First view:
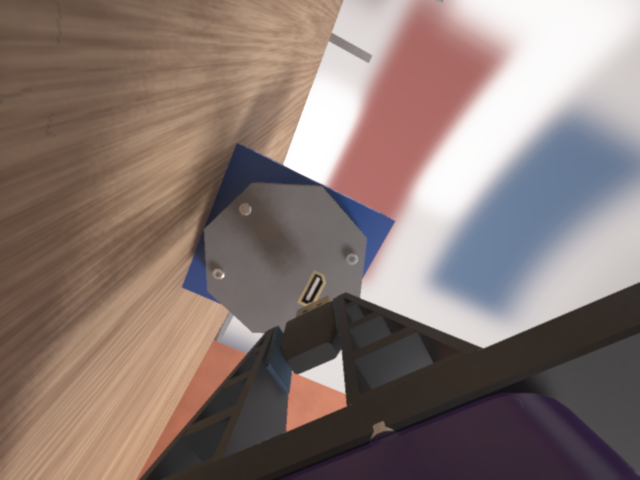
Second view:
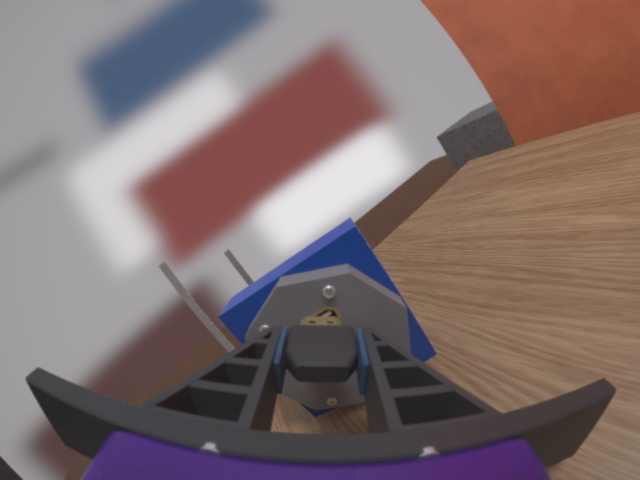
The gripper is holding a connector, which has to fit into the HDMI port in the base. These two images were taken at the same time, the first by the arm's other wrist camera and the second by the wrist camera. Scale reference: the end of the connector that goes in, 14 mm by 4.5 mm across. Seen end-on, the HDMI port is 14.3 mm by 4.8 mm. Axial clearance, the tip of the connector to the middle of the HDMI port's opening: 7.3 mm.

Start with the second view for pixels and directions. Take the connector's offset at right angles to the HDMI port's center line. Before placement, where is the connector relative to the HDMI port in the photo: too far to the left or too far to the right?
It's too far to the right.

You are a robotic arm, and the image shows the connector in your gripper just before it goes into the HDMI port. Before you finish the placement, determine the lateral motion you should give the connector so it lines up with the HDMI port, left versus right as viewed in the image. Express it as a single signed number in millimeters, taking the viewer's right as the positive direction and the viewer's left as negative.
-1 mm

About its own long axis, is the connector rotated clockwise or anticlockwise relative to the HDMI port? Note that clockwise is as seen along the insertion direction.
clockwise

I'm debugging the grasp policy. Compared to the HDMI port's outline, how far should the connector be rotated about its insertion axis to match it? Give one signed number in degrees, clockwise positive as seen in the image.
-36°

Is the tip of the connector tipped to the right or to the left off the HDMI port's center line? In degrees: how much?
left, 1°

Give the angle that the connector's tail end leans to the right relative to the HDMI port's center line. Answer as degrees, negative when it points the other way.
1

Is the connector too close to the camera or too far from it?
Too close
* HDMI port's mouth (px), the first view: [312, 289]
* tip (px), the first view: [315, 306]
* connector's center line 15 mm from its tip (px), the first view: [313, 329]
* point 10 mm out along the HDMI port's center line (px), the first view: [312, 301]
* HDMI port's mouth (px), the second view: [318, 320]
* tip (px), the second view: [320, 321]
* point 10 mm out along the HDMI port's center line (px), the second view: [318, 334]
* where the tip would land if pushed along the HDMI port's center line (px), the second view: [321, 312]
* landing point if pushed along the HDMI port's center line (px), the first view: [315, 297]
